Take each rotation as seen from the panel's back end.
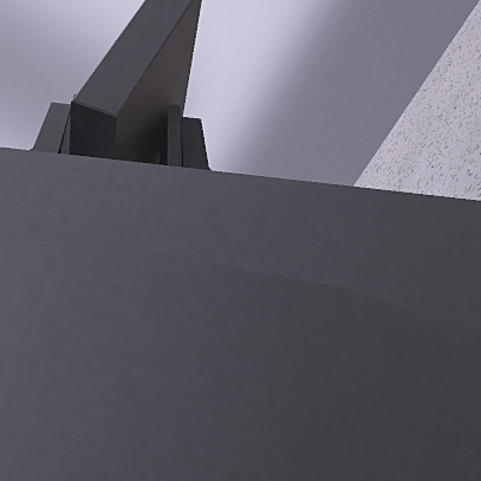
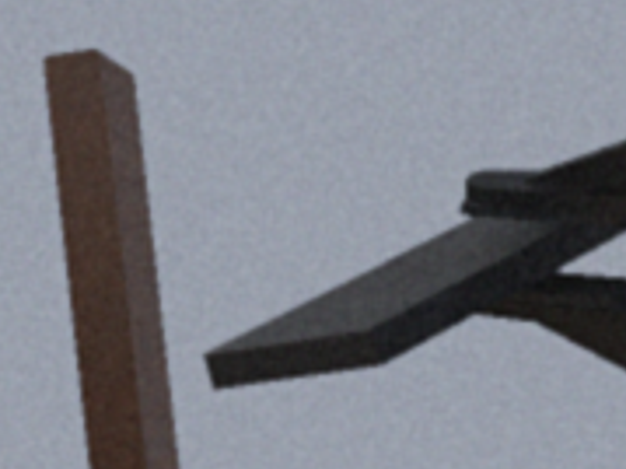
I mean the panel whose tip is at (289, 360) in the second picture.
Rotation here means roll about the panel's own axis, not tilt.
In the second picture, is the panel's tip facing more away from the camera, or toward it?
Toward

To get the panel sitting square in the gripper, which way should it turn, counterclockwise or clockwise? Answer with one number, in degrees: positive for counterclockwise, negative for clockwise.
19

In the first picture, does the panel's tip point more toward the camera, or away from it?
Away

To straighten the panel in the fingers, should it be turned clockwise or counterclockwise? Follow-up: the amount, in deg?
19° counterclockwise
